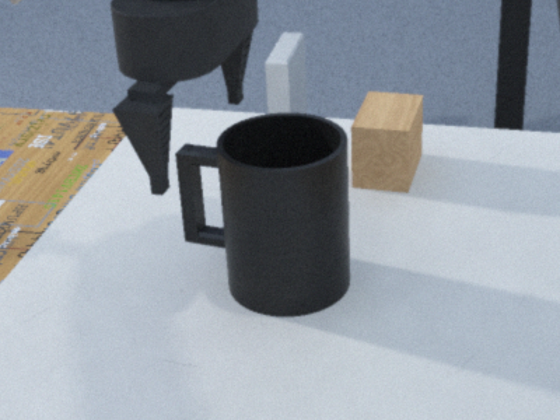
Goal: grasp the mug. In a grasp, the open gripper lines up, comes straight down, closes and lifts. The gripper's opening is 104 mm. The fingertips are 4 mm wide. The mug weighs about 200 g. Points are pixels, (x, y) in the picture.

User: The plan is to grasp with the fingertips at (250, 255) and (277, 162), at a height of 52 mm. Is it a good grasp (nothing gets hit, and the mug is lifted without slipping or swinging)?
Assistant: Yes.
